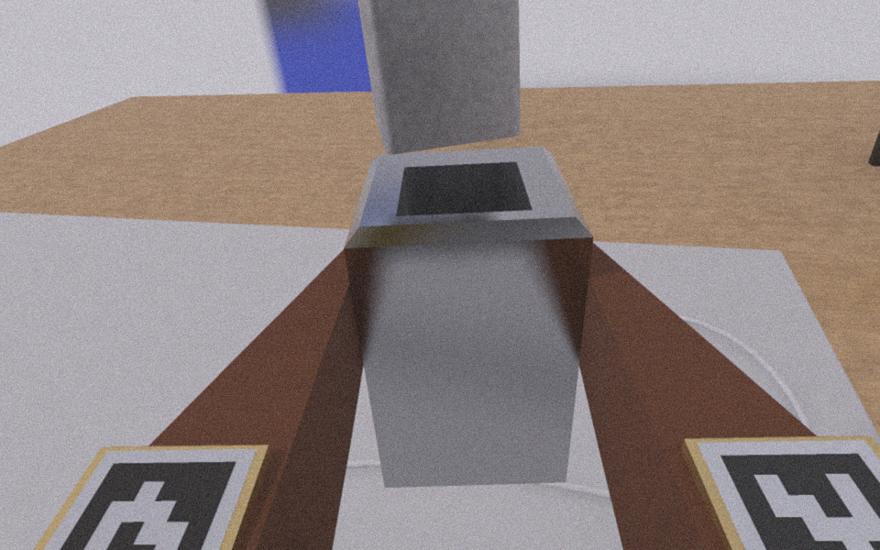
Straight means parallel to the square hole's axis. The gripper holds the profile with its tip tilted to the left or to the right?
The tip is tilted to the right.
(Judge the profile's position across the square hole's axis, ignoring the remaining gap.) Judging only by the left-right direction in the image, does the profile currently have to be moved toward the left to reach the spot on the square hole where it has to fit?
No
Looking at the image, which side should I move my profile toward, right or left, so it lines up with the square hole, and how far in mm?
Right, 2.6 mm
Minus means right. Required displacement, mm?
-2.6 mm
